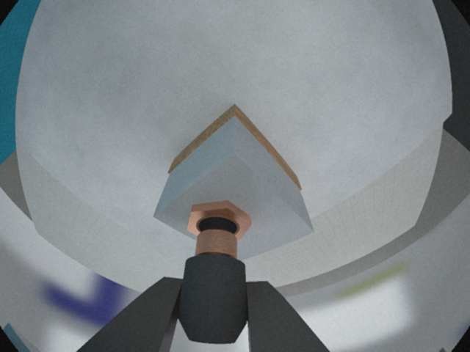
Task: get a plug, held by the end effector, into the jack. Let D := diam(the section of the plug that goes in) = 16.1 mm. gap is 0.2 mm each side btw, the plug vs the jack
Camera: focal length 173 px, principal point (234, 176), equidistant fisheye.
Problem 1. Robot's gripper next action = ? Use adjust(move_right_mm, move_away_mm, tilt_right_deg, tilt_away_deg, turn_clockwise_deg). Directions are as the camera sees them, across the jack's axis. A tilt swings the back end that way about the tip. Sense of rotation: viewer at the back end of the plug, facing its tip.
adjust(0.0, -0.1, 0, 0, 0)
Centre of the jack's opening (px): (217, 228)
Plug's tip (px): (217, 234)
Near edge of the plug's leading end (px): (217, 227)
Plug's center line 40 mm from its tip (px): (212, 335)
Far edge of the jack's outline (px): (217, 237)
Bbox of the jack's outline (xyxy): [198, 216, 237, 237]
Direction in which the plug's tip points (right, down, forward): [0.00, -0.65, 0.76]
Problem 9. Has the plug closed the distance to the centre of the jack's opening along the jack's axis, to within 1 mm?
No
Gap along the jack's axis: 3.3 mm
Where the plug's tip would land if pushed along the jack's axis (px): (217, 228)
